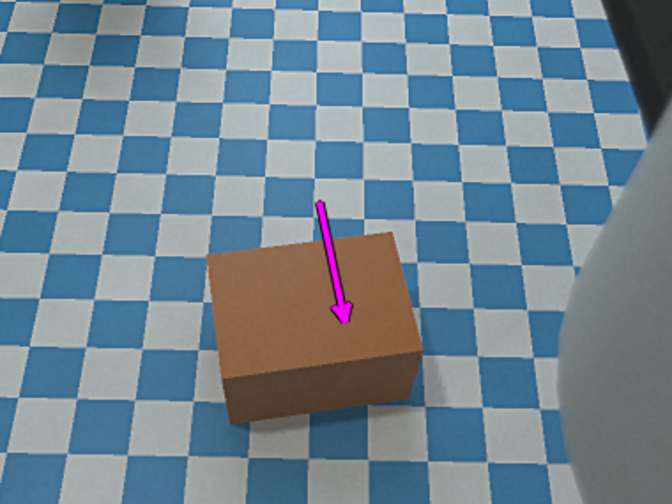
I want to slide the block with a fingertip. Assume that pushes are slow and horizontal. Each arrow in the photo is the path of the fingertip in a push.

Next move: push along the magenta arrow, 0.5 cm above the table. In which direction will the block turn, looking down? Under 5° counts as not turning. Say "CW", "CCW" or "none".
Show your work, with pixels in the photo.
The push goes from (319, 203) to (344, 320).
In the photo, it goes mostly down.
The center of mass is at (310, 328). Projected to the push's height, it's at (310, 347).
The push's line passes right of the center of mass.
Pushing down, right of the center of mass, turns it clockwise.
Answer: CW
